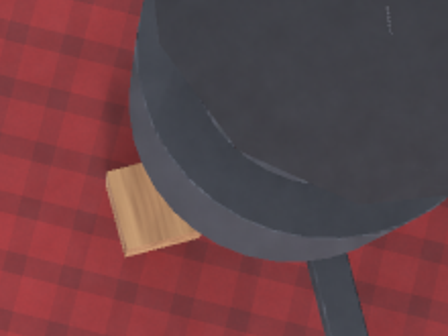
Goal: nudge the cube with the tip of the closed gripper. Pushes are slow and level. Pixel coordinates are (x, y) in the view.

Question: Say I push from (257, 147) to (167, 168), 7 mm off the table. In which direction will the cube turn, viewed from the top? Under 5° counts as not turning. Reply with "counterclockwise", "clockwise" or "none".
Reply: counterclockwise
